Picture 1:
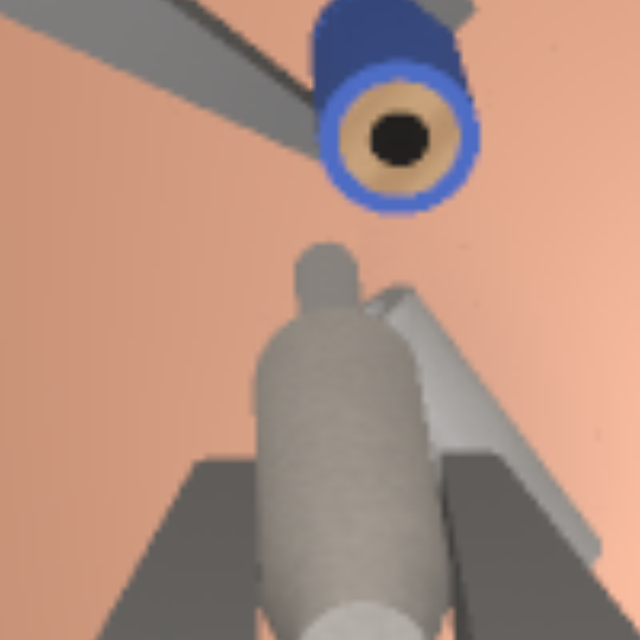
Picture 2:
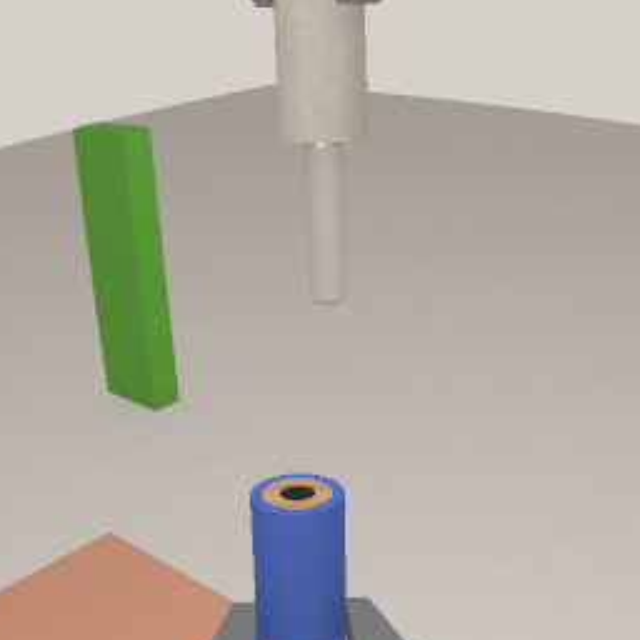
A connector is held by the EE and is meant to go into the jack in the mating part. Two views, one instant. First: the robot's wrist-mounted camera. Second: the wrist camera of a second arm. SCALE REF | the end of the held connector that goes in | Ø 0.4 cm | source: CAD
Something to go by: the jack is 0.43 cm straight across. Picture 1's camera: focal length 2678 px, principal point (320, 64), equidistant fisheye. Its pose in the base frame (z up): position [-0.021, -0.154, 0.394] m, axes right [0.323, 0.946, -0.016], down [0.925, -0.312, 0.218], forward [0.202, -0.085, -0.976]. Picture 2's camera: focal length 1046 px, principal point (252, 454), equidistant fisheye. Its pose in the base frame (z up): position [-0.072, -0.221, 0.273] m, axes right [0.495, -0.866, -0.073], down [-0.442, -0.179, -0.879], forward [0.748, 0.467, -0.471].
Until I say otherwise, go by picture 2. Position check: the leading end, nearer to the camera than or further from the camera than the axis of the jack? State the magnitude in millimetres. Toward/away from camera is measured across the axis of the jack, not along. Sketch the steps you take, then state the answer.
Picture 2: leading end at (328, 301), jack at (297, 493)
Picture 1: leading end at (326, 267), jack at (399, 138)
Let g be the gap along the axis, d the offset away from picture 2's camera, and s the offset to the right in picture 2
s ≈ 4.2 mm
In picture 2 it looks 20.8 mm out along the axis: 0.9 g + 0.43 d - 0.01 s = 20.8
In picture 1 it looks 7.1 mm out along the axis: 0.32 g + 0.77 d + 0.55 s = 7.1
Solving: g = 25.2 mm, d = -4.2 mm
So: 4.2 mm nearer
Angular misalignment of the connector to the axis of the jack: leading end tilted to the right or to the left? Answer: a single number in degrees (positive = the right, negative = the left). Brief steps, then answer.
Leading end at (328, 301)
30 mm back along its center line: (319, 26)
If it were straight, that would be at (319, 26)
The difference has a component of 0.0 px to the right
At about 9.67 px/mm, that's 0.0 / 9.67 = 0.0 mm
Its back end leans asin(0.0 / 30) = 0° that way
So: 0
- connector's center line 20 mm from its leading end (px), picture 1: (337, 397)
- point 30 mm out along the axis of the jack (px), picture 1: (428, 294)
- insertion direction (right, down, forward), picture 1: [-0.03, -0.29, 0.96]
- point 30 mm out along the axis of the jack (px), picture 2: (289, 251)
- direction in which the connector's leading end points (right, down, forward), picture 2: [0.05, 0.92, 0.40]
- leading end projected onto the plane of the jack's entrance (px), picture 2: (332, 508)
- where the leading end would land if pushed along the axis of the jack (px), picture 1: (314, 140)
